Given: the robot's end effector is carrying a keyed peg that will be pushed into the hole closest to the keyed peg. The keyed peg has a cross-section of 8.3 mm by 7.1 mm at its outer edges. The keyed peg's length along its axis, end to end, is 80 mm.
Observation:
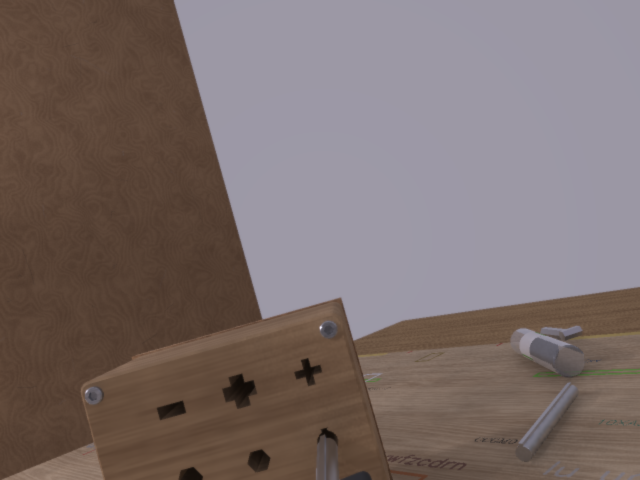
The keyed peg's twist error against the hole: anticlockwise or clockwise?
The twist error is anticlockwise.
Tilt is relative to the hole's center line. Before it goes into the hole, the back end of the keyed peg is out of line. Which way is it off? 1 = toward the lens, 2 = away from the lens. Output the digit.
2
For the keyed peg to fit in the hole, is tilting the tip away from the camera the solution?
Yes
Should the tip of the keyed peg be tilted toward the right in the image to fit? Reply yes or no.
yes
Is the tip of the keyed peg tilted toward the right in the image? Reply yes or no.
no
